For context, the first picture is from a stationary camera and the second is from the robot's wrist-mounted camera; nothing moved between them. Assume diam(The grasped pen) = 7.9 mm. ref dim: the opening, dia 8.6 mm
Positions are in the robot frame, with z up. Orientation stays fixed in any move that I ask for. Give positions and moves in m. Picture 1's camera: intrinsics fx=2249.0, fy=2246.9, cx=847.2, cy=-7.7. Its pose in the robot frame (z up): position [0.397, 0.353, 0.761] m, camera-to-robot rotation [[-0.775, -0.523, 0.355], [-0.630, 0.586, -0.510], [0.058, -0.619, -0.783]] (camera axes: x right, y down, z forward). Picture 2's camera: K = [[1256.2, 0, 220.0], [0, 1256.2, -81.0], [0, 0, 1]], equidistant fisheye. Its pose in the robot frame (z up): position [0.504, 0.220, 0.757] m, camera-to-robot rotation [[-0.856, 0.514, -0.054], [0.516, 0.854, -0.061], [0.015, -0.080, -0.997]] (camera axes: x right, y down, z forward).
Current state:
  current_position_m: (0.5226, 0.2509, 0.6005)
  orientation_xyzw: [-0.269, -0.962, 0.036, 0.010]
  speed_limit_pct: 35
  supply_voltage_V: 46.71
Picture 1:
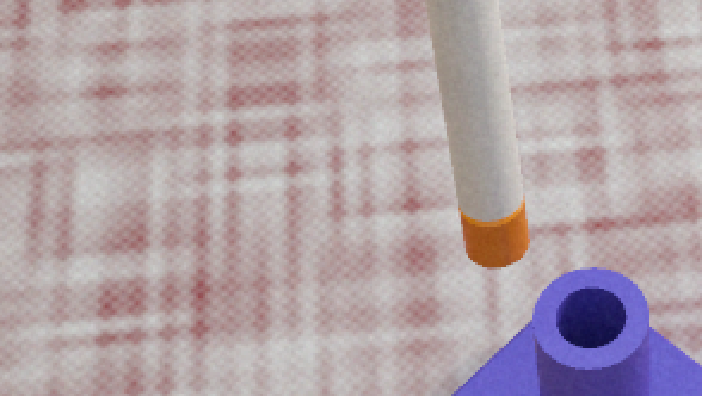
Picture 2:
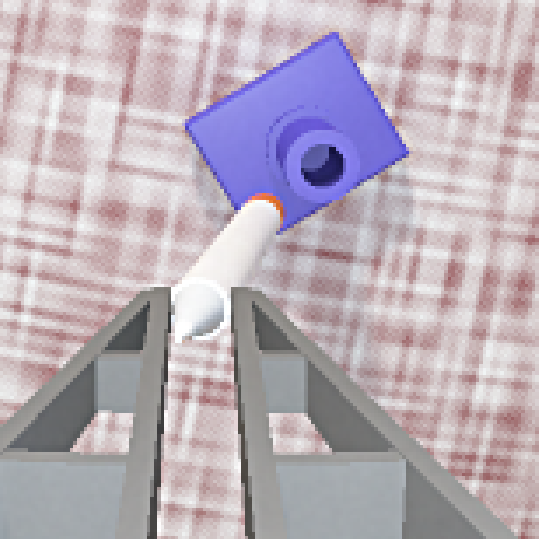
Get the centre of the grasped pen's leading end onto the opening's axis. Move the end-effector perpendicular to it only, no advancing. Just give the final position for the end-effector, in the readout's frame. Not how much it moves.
(0.5085, 0.2493, 0.6005)
